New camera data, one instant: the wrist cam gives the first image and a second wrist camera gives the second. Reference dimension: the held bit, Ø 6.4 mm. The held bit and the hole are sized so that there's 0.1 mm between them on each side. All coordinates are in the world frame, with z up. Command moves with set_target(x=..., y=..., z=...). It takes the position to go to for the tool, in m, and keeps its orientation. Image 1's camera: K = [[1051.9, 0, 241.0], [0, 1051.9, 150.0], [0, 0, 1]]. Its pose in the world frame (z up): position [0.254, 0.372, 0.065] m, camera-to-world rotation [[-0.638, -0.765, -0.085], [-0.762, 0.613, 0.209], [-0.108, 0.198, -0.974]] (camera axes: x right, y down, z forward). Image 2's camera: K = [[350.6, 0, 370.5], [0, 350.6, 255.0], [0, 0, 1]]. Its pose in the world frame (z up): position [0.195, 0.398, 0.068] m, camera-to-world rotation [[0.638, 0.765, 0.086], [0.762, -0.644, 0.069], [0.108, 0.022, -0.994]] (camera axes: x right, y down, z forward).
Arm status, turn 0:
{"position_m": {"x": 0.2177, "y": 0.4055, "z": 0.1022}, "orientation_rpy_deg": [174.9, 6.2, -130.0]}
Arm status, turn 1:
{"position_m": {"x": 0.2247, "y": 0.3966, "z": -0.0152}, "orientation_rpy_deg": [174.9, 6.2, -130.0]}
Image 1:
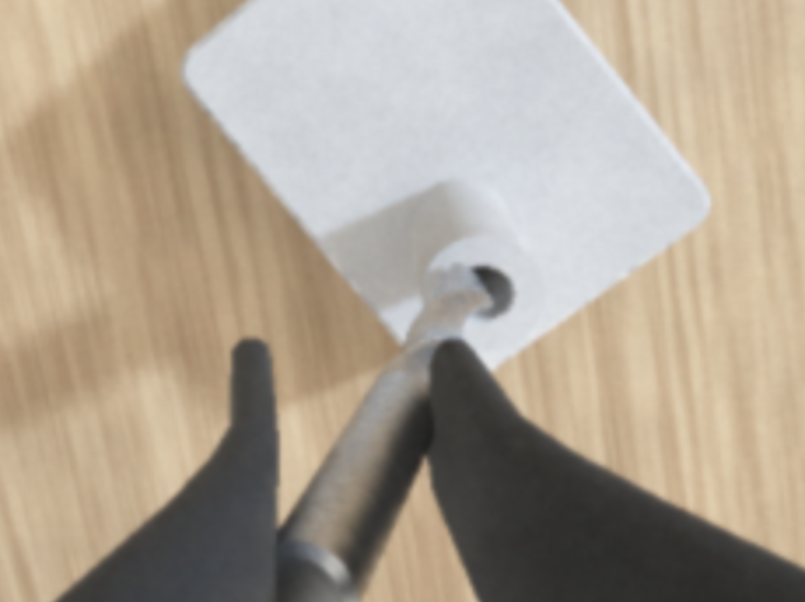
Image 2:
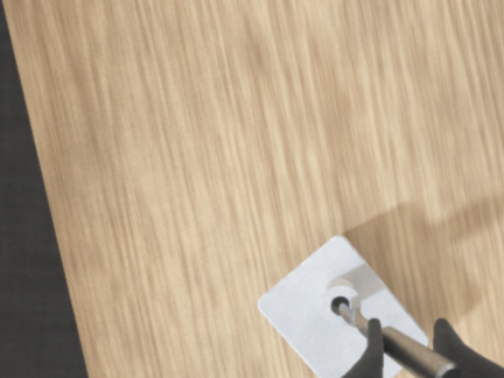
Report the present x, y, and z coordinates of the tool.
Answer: {"x": 0.2247, "y": 0.3966, "z": -0.0152}

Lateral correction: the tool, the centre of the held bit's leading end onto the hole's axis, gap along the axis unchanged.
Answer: set_target(x=0.2224, y=0.3962, z=-0.0152)

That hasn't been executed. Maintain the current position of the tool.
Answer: set_target(x=0.2247, y=0.3966, z=-0.0152)
